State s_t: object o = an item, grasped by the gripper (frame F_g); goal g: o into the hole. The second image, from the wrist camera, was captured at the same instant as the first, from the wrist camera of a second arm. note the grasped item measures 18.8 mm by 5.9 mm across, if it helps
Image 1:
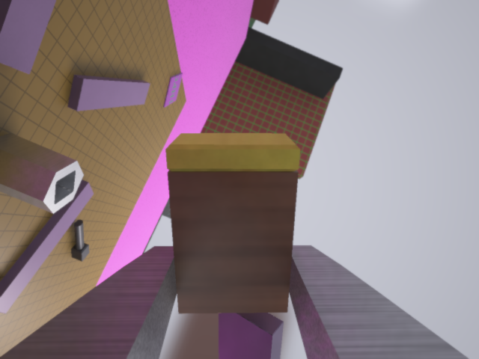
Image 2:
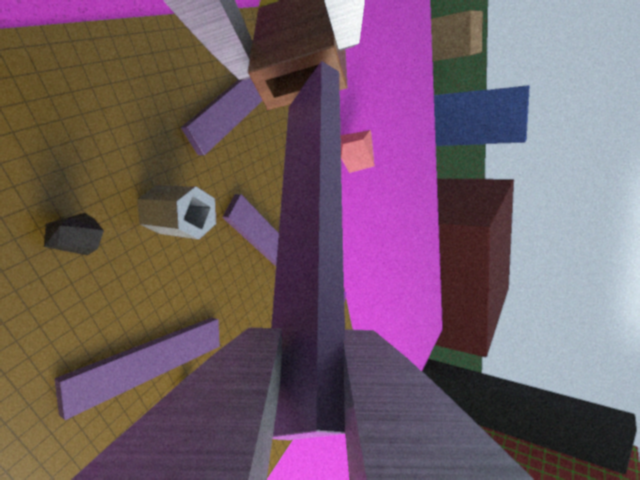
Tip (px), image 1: (249, 311)
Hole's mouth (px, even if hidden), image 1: (233, 293)
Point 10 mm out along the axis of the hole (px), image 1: (233, 321)
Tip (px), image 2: (312, 89)
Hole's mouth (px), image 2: (298, 81)
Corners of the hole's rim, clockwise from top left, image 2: (264, 80), (325, 62), (332, 81), (273, 98)
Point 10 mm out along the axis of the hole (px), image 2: (297, 102)
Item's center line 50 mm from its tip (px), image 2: (308, 230)
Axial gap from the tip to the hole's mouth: 6.2 mm
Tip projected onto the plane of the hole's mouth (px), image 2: (313, 76)
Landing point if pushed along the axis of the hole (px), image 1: (250, 293)
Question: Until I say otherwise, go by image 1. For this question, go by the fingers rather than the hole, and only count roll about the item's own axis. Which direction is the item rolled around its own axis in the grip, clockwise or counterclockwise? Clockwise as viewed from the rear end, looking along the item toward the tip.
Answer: Clockwise
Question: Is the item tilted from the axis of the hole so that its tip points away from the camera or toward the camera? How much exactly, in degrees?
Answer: Toward, 1°
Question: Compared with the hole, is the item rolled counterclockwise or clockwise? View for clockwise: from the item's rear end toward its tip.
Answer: Counterclockwise
